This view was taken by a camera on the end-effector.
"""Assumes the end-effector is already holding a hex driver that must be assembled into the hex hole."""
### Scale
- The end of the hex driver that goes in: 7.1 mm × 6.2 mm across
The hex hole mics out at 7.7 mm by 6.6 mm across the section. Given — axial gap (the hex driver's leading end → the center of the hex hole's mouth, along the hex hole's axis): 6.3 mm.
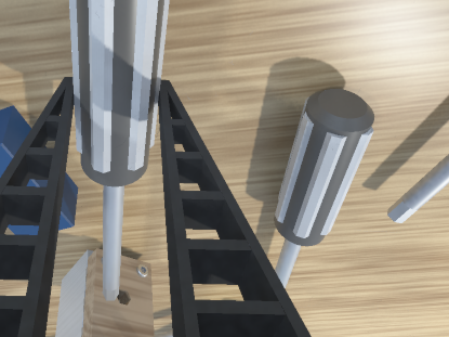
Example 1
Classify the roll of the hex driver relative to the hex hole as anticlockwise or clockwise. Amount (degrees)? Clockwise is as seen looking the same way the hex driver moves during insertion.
0°
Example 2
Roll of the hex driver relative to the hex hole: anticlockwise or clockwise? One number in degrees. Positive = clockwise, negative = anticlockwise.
0
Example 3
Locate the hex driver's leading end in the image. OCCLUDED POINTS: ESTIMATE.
(110, 293)
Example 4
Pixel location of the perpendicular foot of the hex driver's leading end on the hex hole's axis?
(130, 290)
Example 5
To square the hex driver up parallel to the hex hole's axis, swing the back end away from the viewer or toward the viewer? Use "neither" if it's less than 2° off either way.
Away
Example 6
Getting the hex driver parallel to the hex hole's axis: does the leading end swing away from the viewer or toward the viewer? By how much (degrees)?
18° toward
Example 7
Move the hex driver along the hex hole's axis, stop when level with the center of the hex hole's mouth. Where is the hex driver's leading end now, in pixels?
(104, 300)
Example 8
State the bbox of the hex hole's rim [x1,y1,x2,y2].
[116, 289, 130, 305]
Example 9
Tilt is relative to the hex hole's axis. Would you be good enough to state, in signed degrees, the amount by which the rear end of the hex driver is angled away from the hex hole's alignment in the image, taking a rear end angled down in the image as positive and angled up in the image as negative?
-18°
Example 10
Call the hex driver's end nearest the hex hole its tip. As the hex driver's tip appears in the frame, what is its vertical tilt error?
Tip tilted down
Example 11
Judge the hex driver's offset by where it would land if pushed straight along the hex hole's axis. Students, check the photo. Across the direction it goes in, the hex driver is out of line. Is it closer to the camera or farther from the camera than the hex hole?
Closer
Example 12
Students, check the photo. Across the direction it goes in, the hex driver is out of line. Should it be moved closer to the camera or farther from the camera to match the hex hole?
Farther
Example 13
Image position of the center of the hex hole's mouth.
(123, 296)
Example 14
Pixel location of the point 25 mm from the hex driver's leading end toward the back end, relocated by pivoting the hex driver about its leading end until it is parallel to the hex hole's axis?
(138, 267)
